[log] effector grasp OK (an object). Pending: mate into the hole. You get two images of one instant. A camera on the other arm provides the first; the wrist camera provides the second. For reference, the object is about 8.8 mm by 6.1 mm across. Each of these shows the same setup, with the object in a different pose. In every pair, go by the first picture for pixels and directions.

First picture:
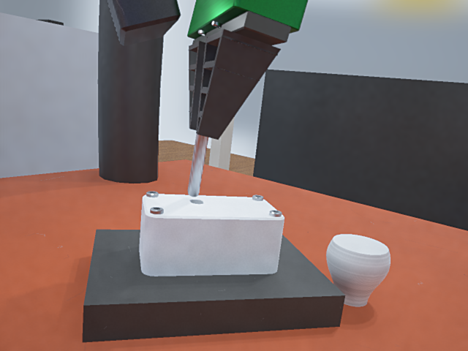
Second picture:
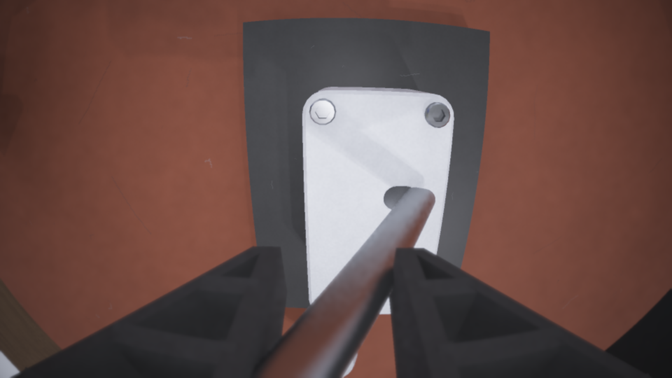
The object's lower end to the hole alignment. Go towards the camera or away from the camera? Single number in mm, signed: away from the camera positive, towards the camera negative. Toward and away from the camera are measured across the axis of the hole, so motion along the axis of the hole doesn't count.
-4.0
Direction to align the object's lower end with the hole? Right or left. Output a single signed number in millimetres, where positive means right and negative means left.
2.6
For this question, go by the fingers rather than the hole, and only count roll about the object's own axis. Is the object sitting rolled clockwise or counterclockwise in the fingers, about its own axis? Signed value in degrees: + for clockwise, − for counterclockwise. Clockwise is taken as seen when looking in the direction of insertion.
0.3
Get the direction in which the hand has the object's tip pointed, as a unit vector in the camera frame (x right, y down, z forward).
[-0.19, 0.78, 0.59]

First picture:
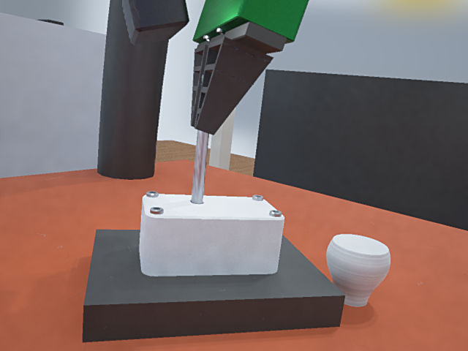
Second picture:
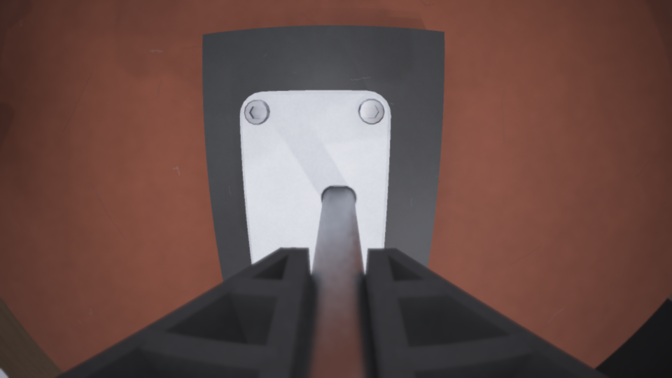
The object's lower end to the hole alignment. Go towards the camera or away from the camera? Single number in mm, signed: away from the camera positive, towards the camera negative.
0.0
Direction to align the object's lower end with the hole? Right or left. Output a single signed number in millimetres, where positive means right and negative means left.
0.0
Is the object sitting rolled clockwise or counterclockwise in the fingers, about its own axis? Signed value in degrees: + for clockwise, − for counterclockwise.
0.0
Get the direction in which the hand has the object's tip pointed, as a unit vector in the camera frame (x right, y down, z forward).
[-0.11, 0.97, 0.20]

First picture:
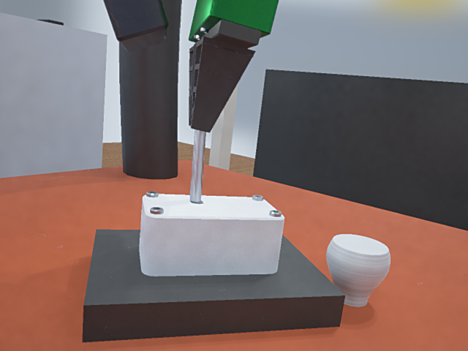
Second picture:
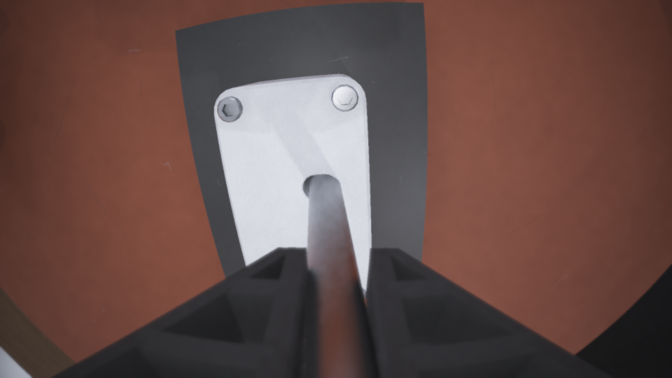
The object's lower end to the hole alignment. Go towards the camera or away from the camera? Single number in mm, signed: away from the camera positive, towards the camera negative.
-1.3
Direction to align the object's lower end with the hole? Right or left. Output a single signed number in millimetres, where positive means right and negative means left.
0.9
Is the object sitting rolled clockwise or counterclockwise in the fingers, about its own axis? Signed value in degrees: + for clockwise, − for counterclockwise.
16.0
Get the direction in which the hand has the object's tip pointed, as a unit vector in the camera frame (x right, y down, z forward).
[-0.09, 0.99, 0.14]

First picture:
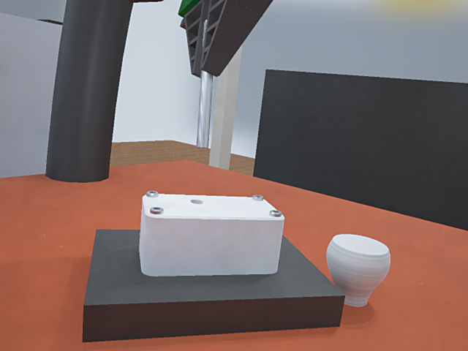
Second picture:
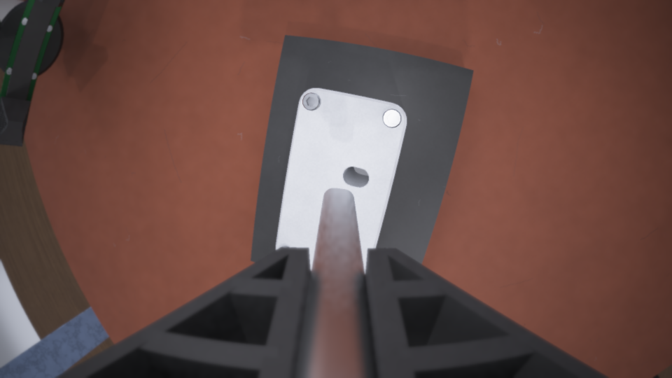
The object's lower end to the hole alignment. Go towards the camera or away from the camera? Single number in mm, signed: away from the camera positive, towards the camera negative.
-0.3
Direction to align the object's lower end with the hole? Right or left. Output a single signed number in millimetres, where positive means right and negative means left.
-0.2
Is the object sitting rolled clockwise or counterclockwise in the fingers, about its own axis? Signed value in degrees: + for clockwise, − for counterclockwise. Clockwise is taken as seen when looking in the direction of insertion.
7.6
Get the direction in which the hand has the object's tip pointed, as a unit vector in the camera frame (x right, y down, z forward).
[-0.06, 1.00, -0.01]

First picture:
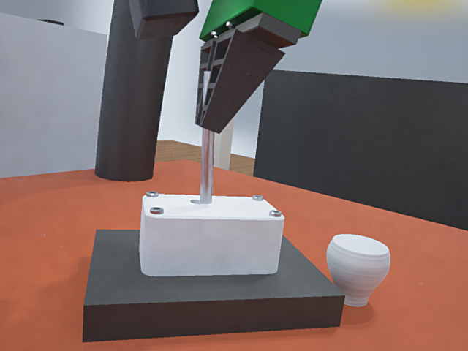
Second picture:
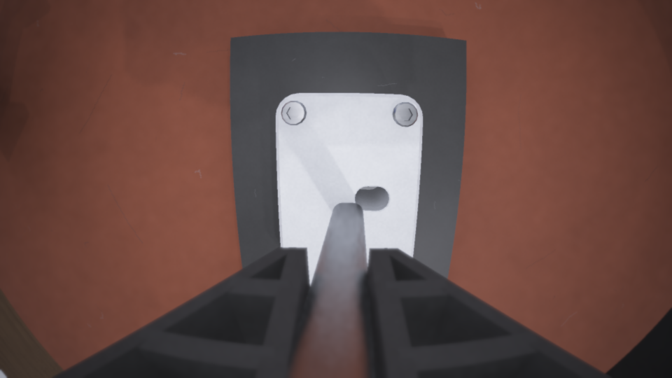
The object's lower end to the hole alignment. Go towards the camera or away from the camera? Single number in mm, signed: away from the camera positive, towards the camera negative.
6.0
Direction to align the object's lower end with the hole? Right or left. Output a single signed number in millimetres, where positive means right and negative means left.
-5.0
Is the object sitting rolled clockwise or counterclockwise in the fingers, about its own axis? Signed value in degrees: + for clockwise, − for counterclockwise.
0.2
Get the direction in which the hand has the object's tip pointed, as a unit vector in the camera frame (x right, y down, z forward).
[-0.05, 0.97, 0.25]

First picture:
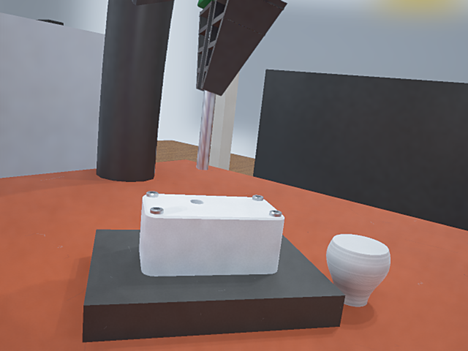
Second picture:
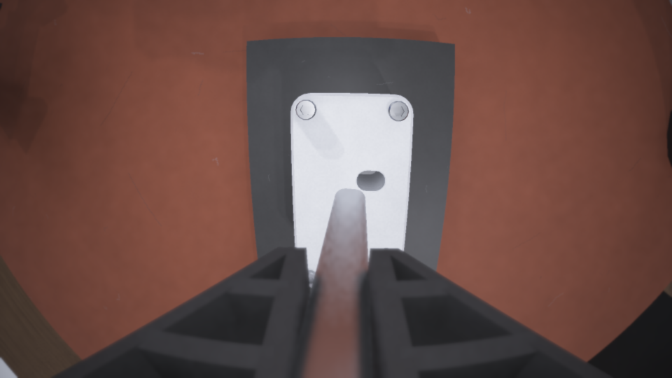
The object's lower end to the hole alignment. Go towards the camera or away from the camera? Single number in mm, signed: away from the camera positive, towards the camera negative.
7.4
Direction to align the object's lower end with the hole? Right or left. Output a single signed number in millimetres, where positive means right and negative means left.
-1.2
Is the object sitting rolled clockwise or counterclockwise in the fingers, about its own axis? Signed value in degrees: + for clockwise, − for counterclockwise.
3.4
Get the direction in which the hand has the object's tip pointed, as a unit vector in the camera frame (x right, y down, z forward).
[-0.12, 0.96, 0.24]
